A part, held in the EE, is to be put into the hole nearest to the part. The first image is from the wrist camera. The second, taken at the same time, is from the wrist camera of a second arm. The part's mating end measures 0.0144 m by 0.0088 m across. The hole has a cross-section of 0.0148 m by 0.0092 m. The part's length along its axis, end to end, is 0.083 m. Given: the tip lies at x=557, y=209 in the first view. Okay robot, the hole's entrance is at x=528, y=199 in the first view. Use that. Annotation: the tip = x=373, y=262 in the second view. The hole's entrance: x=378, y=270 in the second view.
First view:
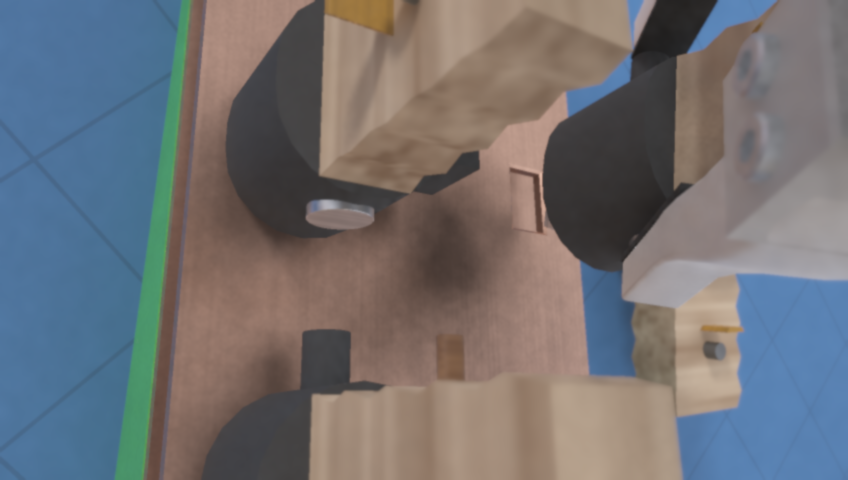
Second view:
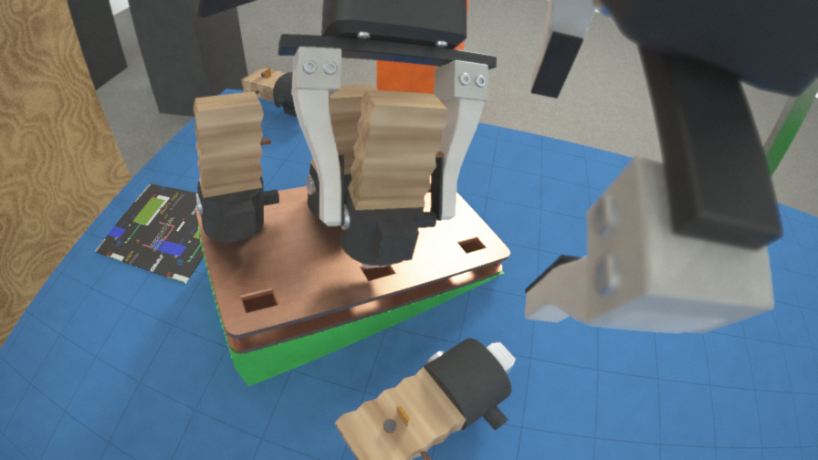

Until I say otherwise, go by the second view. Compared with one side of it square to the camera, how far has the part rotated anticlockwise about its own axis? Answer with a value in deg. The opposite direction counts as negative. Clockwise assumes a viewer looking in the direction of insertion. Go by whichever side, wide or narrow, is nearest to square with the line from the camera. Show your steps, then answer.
Across its tip, its midline runs from x=362, y=263 to x=383, y=261
Square to the camera, that would run from x=362, y=260 to x=384, y=264
So it's rolled about 22° anticlockwise
=> 22
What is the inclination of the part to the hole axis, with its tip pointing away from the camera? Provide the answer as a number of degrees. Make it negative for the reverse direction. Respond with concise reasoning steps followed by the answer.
If it were straight, the part would be seen about 45° from end-on
It's seen about 46° from end-on
Its rear end leans 46 - 45 = 1° further from the camera, so its tip points nearer to the camera
=> -1
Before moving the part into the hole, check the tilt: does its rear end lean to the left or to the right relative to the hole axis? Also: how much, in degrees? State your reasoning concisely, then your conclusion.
Tip at x=373, y=262
50 mm back along its center line: x=390, y=174
If it were straight, that would be at x=392, y=177
The difference has a component of 2.6 px to the left
At about 2.47 px/mm, that's 2.6 / 2.47 = 1.1 mm
Its rear end leans asin(1.1 / 50) = 1° that way, so its tip points to the right
=> Left, 1 deg
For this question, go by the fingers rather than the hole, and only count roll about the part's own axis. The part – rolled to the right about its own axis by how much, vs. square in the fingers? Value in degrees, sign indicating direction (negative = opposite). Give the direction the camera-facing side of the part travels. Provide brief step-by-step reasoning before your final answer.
Across its tip, its midline runs from x=362, y=263 to x=383, y=261
Square in the fingers, that would run from x=362, y=263 to x=383, y=261
So it's rolled about 0°
=> 0
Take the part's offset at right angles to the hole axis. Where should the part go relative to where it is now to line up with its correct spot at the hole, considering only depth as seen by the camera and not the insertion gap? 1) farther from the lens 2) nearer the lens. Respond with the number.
1
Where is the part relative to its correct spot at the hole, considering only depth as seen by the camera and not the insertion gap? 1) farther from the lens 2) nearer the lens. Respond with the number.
2
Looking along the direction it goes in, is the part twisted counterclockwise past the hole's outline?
No.
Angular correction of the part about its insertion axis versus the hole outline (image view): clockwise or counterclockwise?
counterclockwise
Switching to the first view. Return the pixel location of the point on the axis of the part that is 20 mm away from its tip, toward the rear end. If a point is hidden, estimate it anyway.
x=625, y=180
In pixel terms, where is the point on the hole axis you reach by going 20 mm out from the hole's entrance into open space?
x=591, y=171
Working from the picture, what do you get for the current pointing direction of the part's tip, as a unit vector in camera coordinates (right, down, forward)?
[-0.50, 0.25, 0.83]
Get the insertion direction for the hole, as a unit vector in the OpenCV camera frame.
[-0.54, 0.24, 0.81]
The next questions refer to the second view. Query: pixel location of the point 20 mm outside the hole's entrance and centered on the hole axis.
x=384, y=241
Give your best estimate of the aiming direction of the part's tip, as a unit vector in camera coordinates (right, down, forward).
[-0.19, 0.76, 0.62]
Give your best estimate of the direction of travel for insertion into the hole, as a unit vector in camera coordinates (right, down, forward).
[-0.21, 0.74, 0.64]
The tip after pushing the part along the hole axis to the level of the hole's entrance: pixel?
x=370, y=273
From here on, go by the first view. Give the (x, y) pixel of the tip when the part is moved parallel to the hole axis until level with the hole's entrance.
x=533, y=218
